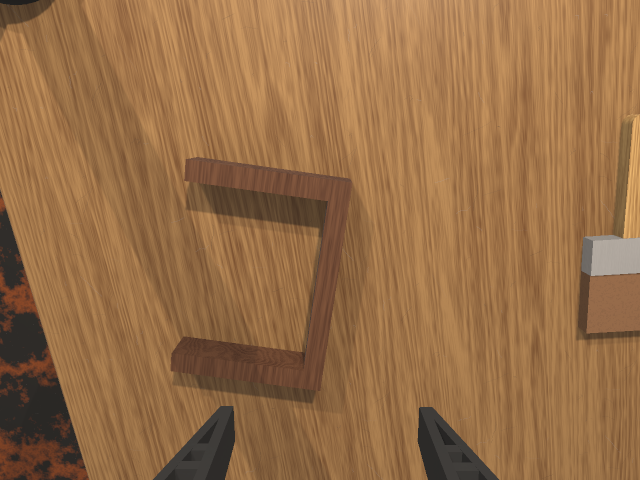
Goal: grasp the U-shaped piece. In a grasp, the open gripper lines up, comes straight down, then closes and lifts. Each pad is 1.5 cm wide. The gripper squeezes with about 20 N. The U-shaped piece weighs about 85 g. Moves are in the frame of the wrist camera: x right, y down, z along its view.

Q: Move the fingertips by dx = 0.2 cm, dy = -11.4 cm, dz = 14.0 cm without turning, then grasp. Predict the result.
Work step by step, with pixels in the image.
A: Open fingertips: (274, 176) and (377, 175)
Their height above the table: 1.7 cm
Way in: a finger hits the U-shaped piece at (273, 189).
Answer: A finger hits the U-shaped piece on the way in.

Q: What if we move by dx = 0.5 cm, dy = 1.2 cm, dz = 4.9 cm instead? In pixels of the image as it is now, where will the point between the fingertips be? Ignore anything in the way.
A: (335, 408)

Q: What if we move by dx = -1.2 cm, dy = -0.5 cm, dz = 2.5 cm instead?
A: (298, 389)

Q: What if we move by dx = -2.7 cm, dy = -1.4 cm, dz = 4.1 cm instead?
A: (267, 359)

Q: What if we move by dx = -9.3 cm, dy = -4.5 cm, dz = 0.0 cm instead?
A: (81, 306)
